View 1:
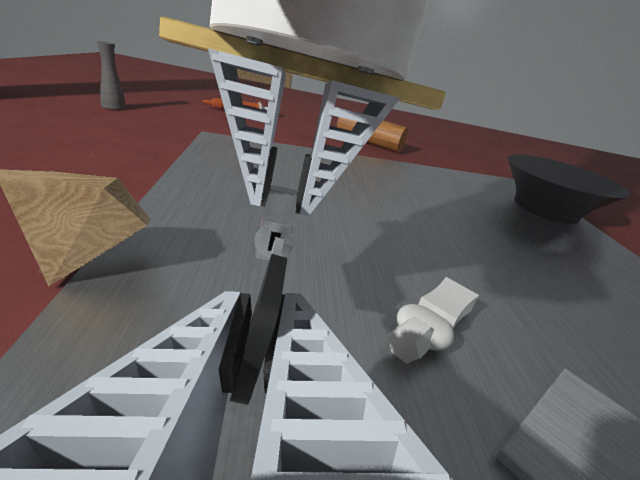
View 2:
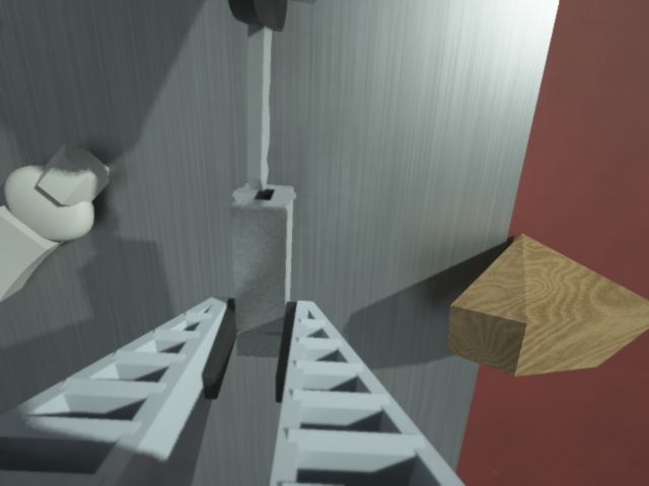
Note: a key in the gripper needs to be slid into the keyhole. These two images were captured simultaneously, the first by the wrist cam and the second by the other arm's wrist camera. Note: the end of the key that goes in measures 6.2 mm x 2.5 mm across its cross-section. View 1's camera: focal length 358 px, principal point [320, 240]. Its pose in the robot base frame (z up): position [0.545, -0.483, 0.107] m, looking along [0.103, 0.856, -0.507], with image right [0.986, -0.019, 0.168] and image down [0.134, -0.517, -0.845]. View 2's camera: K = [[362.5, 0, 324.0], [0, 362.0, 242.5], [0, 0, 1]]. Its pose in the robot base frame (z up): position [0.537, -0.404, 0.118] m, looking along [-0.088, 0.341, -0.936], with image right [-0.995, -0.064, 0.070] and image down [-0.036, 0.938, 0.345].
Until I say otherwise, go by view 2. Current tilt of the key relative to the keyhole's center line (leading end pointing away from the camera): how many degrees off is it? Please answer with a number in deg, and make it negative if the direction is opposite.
0
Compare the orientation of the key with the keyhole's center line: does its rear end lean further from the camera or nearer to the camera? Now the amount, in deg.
0 deg
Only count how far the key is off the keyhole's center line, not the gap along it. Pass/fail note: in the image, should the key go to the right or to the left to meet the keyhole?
To the right
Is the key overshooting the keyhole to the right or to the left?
left
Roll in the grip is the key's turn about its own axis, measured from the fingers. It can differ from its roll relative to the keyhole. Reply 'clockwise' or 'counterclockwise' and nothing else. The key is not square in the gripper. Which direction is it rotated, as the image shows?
clockwise
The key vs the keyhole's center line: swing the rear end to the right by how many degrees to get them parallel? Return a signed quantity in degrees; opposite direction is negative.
-2
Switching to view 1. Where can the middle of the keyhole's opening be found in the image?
[274, 241]
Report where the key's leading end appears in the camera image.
[278, 242]
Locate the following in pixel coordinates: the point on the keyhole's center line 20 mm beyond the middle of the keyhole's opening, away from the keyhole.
[268, 275]
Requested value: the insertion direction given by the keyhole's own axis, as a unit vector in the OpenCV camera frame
[-0.04, -0.43, 0.90]
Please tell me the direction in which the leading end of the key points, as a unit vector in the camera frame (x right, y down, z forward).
[-0.01, -0.42, 0.91]
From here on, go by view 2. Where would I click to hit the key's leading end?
[258, 188]
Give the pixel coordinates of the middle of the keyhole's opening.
[264, 194]
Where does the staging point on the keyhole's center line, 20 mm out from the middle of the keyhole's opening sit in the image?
[264, 82]
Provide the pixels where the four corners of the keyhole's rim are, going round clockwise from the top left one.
[259, 188], [275, 189], [270, 200], [253, 199]
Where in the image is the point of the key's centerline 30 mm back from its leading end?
[261, 3]
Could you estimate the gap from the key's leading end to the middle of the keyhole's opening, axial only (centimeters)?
0.12 cm
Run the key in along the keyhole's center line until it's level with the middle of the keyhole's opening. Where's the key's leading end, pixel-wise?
[258, 194]
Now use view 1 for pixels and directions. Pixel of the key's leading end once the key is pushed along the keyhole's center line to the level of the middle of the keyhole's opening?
[278, 241]
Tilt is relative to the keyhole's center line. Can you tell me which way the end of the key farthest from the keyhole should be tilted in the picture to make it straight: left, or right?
Right
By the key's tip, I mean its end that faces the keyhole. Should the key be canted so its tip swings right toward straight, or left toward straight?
Left
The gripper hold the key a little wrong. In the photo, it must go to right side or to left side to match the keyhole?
Left side
